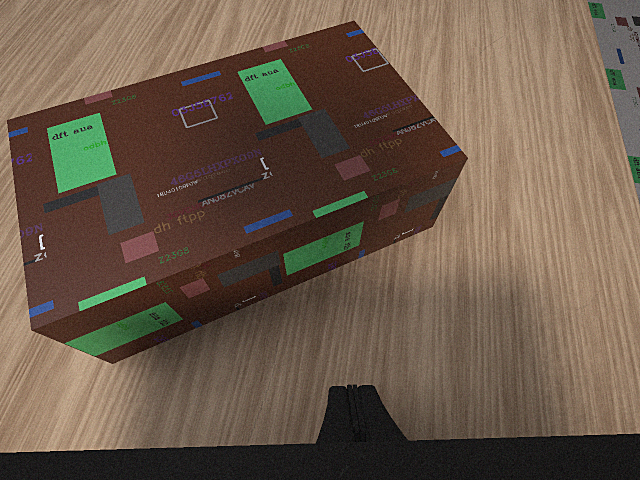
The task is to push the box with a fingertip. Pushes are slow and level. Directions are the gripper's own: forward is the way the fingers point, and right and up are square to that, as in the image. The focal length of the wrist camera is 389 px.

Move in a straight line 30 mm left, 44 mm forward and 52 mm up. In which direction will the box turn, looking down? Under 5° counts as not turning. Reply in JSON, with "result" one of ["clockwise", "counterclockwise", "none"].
{"result": "none"}

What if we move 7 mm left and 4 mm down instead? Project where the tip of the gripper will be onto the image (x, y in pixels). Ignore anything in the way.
[326, 409]

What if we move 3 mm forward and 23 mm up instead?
[350, 316]

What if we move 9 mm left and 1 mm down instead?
[319, 400]
